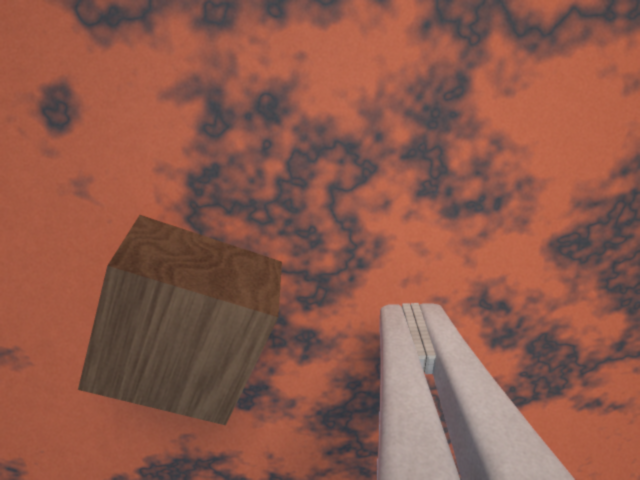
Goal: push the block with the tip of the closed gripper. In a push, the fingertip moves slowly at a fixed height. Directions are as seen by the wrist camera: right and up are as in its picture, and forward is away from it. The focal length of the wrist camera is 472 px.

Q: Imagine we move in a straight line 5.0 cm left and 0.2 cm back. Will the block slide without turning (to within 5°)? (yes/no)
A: no

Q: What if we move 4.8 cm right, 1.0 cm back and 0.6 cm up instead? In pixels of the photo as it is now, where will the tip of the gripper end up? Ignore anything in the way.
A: [625, 291]
